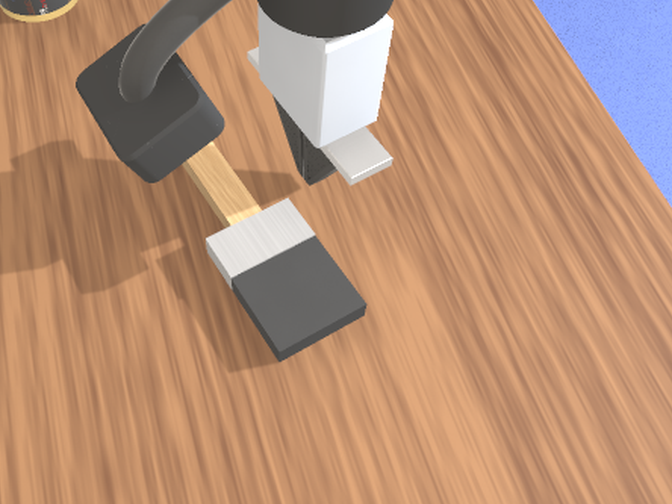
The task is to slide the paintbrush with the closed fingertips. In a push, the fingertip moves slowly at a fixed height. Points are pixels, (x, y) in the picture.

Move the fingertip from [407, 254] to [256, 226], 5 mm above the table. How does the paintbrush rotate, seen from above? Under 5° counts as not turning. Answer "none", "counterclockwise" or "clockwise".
none
